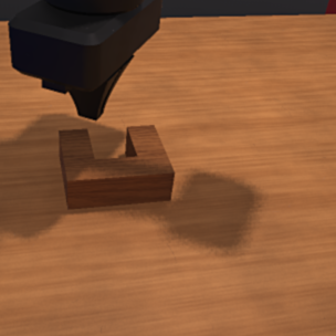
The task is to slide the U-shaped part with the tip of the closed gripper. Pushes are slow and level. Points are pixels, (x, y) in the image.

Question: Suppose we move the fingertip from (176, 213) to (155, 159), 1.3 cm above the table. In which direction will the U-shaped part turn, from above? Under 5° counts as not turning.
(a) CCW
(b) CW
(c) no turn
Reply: a
